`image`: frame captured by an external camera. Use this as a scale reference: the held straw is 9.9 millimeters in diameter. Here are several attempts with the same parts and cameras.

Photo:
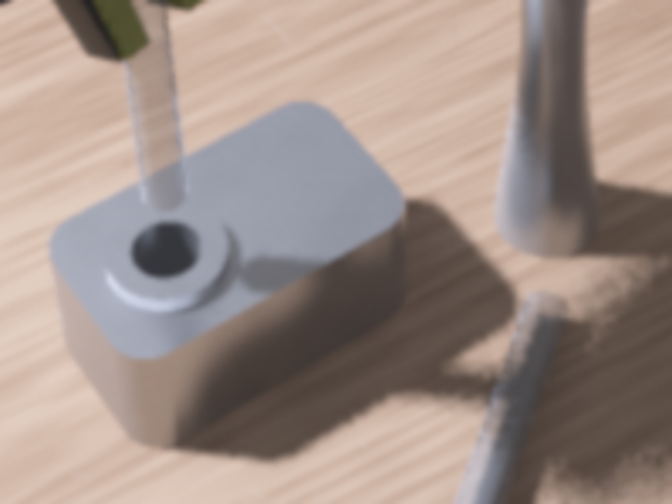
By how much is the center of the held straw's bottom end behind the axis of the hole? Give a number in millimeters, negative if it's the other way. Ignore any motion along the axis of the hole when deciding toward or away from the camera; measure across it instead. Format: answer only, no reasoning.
-2
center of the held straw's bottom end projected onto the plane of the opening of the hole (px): [173, 254]

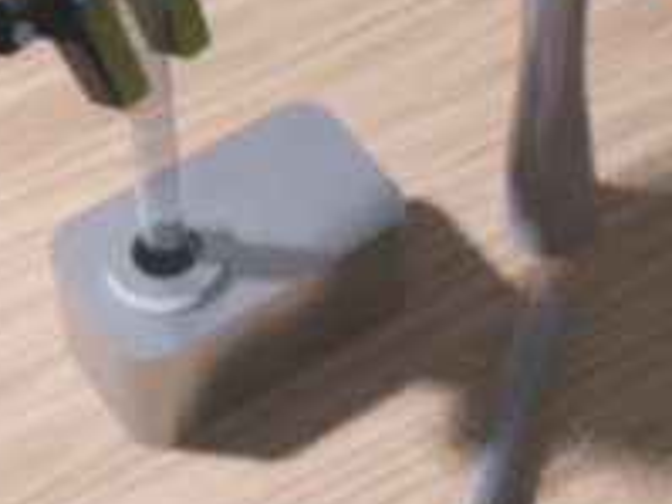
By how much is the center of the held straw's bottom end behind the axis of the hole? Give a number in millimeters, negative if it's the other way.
2
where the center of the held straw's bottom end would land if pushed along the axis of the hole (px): [167, 242]

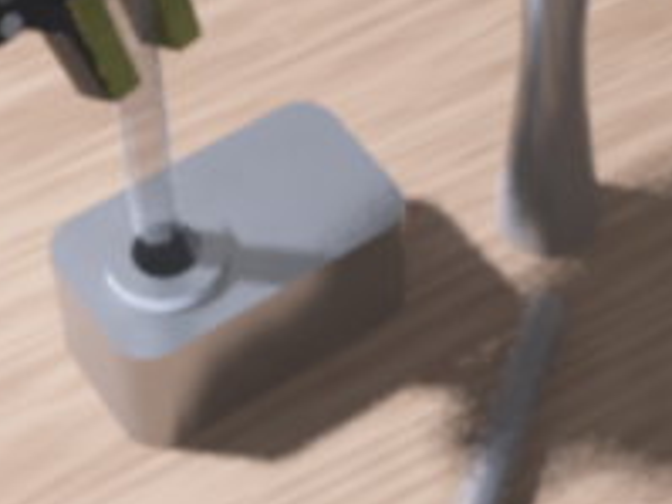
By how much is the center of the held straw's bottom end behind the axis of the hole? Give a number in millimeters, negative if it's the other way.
2
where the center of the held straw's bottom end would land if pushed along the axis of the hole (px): [160, 244]

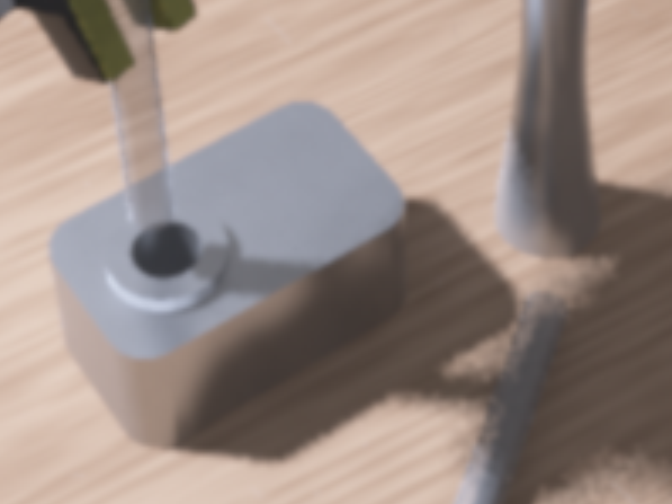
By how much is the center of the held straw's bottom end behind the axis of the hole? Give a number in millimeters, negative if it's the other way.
-2
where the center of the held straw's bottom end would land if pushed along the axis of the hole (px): [157, 256]

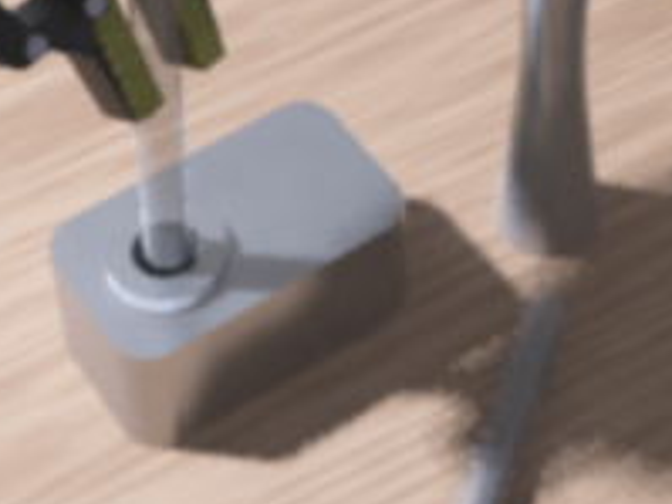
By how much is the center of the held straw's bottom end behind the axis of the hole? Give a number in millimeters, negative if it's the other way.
-2
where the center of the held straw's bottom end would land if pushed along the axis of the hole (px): [168, 255]

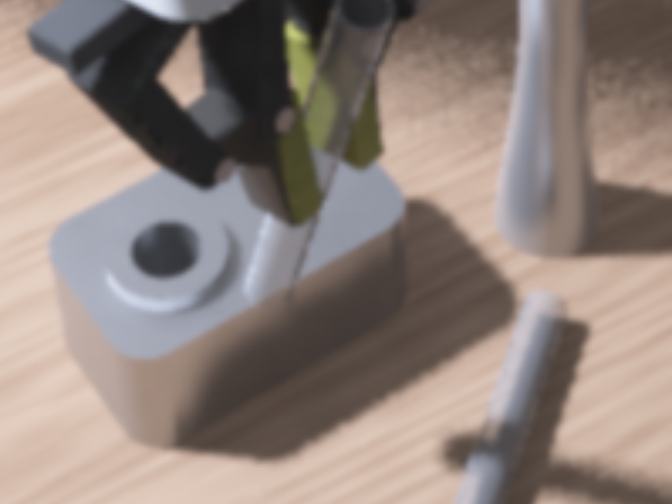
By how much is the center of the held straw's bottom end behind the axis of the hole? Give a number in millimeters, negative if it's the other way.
-24
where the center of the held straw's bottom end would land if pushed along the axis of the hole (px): [271, 327]

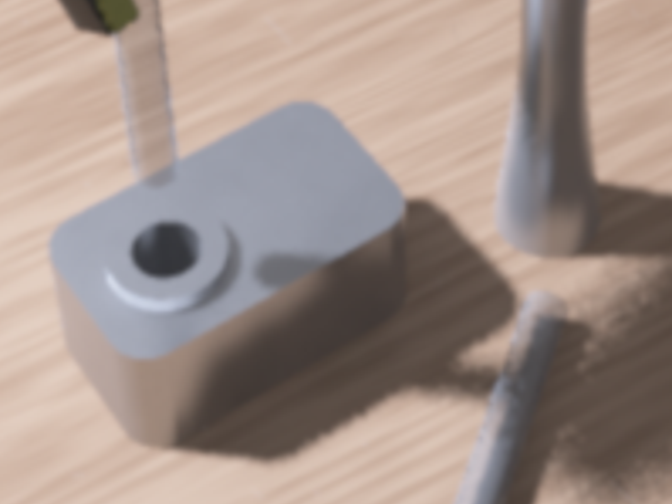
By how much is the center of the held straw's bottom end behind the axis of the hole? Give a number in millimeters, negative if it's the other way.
0
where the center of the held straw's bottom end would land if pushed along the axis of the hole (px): [166, 249]

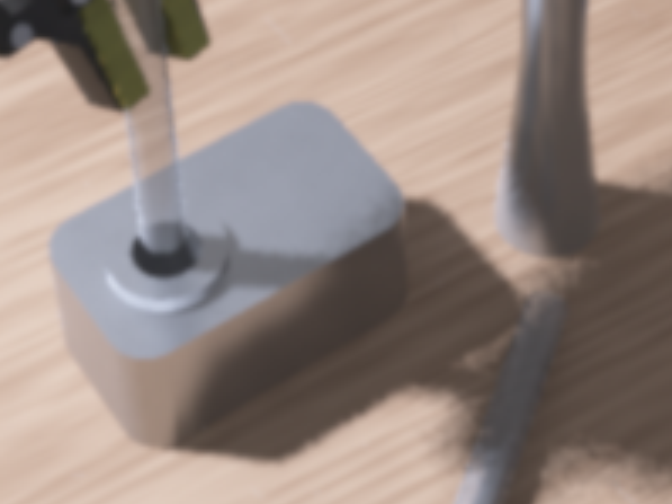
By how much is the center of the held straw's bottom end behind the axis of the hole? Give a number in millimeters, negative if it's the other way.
0
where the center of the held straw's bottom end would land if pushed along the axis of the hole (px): [165, 249]
